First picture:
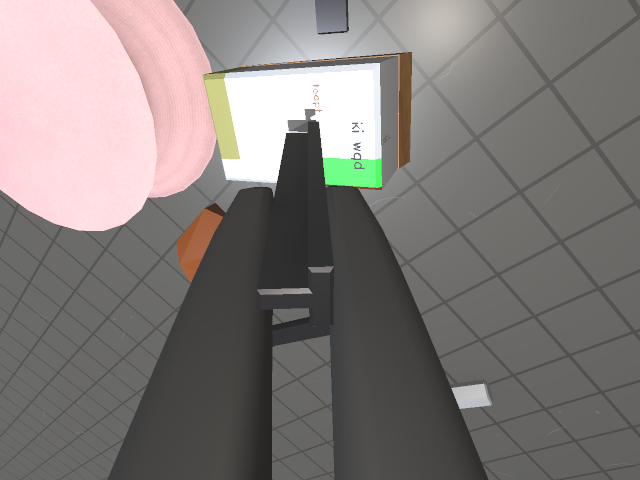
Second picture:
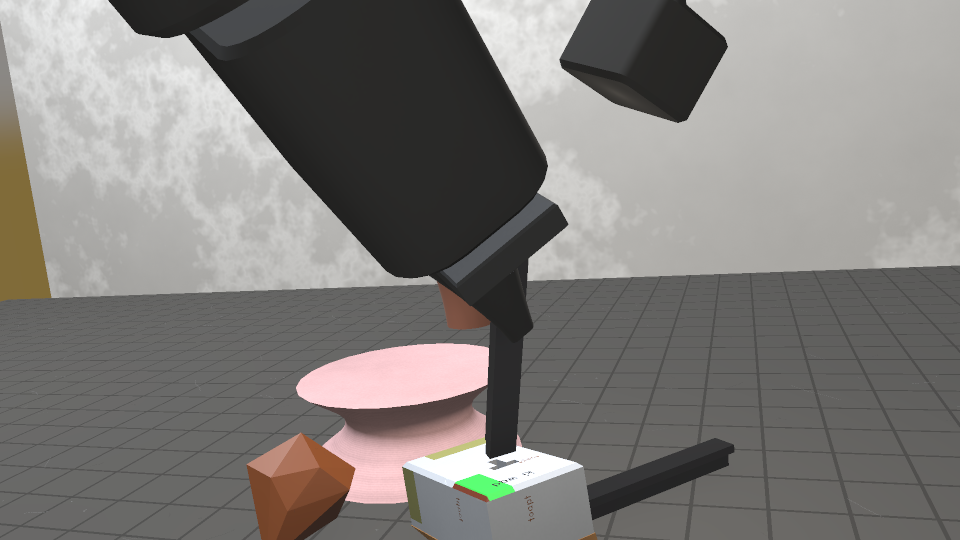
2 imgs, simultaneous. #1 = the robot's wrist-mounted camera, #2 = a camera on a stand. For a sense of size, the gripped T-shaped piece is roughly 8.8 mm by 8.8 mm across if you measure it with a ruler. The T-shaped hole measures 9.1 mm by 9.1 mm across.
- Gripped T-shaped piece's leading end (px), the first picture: [302, 137]
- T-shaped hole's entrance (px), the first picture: [302, 125]
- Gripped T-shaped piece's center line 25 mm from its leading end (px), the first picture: [301, 169]
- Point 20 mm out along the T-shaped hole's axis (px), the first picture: [266, 145]
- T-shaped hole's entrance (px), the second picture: [499, 463]
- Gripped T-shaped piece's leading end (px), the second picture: [496, 447]
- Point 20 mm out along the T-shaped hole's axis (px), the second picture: [488, 399]
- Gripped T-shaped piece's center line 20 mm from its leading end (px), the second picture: [498, 391]
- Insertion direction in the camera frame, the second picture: [0.16, 0.99, 0.04]
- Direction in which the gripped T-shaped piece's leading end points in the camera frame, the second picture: [-0.03, 0.91, 0.42]
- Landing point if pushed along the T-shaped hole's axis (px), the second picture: [499, 466]
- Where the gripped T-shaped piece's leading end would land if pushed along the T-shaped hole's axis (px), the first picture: [311, 132]
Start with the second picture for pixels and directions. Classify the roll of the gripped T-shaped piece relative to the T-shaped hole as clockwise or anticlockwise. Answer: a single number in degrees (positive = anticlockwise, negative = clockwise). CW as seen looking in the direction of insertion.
-5
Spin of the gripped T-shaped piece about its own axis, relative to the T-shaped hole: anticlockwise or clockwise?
Clockwise
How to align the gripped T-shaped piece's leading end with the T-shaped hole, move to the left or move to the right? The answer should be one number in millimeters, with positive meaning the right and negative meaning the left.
0
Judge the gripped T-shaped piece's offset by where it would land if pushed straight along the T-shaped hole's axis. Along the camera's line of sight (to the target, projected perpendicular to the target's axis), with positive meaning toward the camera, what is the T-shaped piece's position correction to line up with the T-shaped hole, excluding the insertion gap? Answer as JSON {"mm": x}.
{"mm": -3}
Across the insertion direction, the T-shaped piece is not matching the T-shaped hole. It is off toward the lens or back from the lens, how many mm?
Toward the lens, 3 mm.
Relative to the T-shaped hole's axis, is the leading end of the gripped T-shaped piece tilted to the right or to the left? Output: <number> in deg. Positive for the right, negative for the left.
-10
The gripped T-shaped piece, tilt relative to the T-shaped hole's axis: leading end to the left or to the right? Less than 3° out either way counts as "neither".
Left
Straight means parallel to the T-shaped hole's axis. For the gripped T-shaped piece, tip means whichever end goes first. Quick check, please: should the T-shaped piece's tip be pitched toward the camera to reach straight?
Yes
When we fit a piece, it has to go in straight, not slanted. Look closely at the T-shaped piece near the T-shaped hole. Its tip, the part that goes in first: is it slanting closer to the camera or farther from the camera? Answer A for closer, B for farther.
B
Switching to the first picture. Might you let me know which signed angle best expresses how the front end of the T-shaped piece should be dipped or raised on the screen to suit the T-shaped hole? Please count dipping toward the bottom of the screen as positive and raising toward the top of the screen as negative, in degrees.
+12°
